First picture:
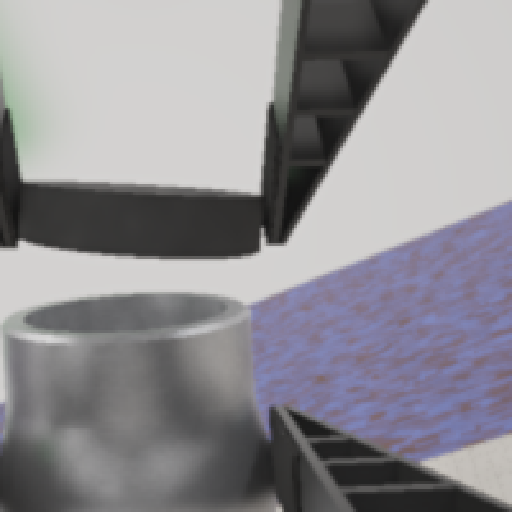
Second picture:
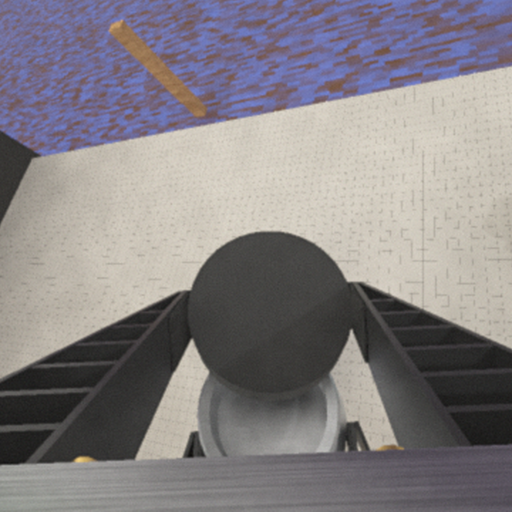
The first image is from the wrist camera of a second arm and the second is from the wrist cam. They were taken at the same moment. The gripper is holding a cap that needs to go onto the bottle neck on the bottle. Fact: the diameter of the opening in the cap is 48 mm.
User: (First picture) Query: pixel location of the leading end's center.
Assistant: (139, 243)

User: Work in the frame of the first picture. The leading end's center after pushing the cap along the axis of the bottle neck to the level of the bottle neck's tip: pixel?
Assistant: (142, 289)

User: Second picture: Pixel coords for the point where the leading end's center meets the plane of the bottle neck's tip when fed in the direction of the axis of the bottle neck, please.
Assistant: (272, 325)

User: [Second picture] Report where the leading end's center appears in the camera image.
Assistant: (269, 316)

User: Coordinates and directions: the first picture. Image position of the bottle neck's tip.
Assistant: (125, 311)

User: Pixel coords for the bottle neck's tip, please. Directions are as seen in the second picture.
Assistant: (267, 407)

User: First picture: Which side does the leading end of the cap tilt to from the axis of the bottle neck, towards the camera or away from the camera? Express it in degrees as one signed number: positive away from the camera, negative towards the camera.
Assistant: +1

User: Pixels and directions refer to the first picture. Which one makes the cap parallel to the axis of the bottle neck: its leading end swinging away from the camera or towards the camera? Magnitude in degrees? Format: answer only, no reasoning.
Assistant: towards, 1°

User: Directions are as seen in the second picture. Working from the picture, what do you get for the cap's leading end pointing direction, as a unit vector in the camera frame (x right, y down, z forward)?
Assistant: [-0.01, 0.60, 0.80]

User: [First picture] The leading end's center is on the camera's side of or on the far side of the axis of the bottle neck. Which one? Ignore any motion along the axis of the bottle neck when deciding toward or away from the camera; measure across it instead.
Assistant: far side

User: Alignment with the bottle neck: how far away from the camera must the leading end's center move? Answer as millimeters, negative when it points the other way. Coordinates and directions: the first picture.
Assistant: -26.0

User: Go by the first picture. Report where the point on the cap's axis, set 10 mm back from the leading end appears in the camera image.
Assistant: (142, 198)

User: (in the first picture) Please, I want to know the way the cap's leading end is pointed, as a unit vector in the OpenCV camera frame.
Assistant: [-0.06, 0.99, 0.09]

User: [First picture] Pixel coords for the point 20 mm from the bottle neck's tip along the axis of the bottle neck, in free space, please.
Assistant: (118, 204)

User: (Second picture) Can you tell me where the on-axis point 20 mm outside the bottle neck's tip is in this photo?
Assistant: (260, 395)

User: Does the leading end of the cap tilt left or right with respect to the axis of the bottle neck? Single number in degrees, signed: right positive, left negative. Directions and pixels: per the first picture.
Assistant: -7

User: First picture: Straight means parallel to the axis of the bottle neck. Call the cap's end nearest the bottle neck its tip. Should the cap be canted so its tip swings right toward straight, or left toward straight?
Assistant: Right

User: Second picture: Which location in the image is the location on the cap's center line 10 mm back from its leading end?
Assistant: (270, 305)
